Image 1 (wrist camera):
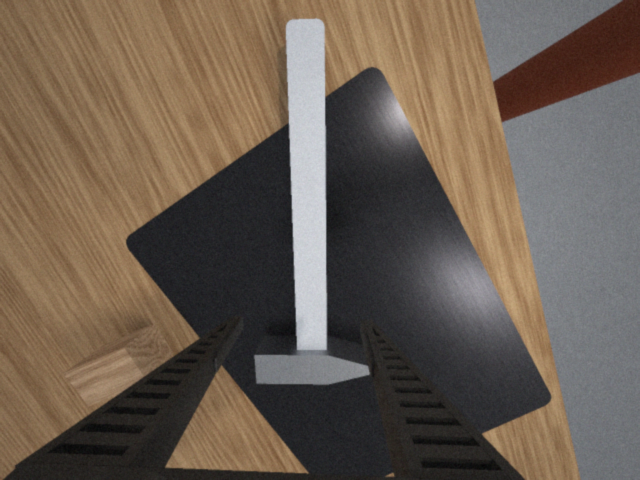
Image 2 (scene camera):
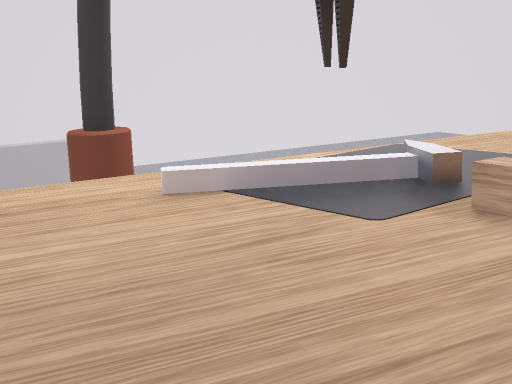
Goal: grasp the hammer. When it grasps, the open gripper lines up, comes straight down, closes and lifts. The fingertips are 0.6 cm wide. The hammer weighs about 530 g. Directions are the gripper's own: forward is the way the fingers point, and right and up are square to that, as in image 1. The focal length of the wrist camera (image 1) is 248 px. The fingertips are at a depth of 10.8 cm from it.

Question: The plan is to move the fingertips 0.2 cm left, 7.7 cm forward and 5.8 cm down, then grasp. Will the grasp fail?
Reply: Yes
